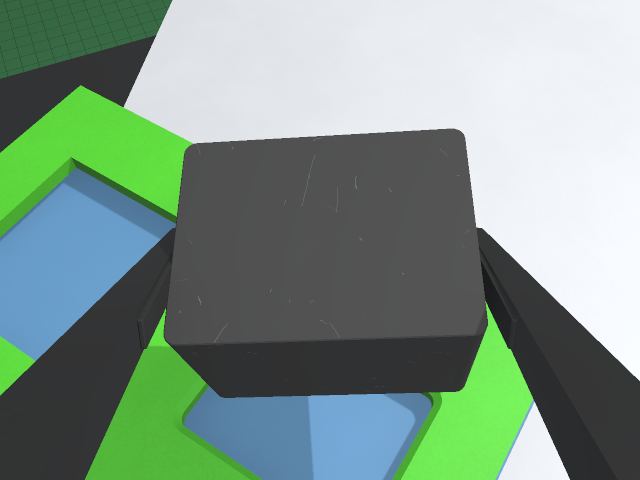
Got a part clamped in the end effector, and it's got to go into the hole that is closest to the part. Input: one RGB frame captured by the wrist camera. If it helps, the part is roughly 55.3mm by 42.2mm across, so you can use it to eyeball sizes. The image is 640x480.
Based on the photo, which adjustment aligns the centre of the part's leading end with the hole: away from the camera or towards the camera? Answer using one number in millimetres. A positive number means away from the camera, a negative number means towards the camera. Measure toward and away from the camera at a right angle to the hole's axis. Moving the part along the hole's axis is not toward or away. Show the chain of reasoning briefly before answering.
Bottom at [337, 305], hole at [308, 407]
Gap along the axis ≈ 36.9 mm
Pushed straight in, it lands at [335, 365]
Its miss has a component of 40.6 px away from the camera
Scale that way ≈ 3.48 px/mm
Offset = 40.6 / 3.48 = 11.7 mm
So: -11.7
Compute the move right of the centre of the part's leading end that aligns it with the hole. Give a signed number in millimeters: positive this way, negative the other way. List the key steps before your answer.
Bottom at [337, 305], hole at [308, 407]
Gap along the axis ≈ 36.9 mm
Pushed straight in, it lands at [335, 365]
Its miss has a component of 28.3 px right
Scale that way ≈ 3.62 px/mm
Offset = 28.3 / 3.62 = 7.8 mm
So: -7.8
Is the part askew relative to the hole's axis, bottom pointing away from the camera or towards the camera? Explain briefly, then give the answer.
Bottom at [337, 305]
30 mm back along its center line: [326, 247]
If it were straight, that would be at [339, 233]
The difference has a component of 13.1 px towards the camera
At about 4.33 px/mm, that's 13.1 / 4.33 = 3.0 mm
Its rear end leans asin(3.0 / 30) = 6° that way, so its bottom points away from the camera
So: away
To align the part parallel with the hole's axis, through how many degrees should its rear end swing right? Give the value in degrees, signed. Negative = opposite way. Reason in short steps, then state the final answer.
Bottom at [337, 305]
30 mm back along its center line: [326, 247]
If it were straight, that would be at [339, 233]
The difference has a component of 14.2 px left
At about 5.17 px/mm, that's 14.2 / 5.17 = 2.7 mm
Its rear end leans asin(2.7 / 30) = 5° that way, so its bottom points right
So: 5
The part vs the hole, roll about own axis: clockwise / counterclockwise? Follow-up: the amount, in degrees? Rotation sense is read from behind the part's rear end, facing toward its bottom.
counterclockwise, 32°
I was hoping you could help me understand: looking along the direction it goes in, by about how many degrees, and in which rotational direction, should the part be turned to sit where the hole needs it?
32° clockwise
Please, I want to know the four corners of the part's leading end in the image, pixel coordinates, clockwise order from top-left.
[227, 230], [449, 220], [466, 391], [214, 398]
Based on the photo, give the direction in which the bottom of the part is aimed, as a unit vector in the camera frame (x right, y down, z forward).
[0.09, 0.45, 0.89]
